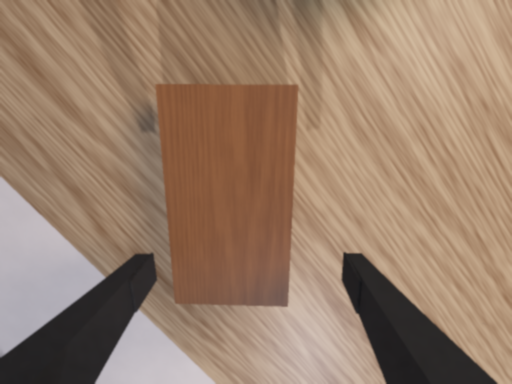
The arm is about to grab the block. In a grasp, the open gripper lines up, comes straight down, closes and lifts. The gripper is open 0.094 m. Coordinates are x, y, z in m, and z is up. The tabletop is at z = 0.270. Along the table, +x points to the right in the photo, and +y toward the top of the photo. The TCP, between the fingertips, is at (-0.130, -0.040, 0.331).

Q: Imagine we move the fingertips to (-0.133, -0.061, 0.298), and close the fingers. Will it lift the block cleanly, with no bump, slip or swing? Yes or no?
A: Yes

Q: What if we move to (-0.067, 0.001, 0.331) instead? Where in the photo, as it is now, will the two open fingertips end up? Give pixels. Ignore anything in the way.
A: (282, 188) and (492, 186)

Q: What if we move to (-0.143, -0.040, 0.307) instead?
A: (148, 243) and (307, 243)

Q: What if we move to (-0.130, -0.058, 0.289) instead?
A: (181, 256) and (323, 255)

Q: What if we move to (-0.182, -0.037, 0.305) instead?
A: (86, 236) and (242, 235)

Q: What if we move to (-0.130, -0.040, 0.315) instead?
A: (166, 251) and (334, 250)

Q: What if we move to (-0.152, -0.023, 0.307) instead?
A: (130, 216) and (294, 215)

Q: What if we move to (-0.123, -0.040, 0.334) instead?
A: (166, 269) and (357, 269)

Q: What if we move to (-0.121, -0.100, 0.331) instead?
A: (181, 359) and (348, 361)
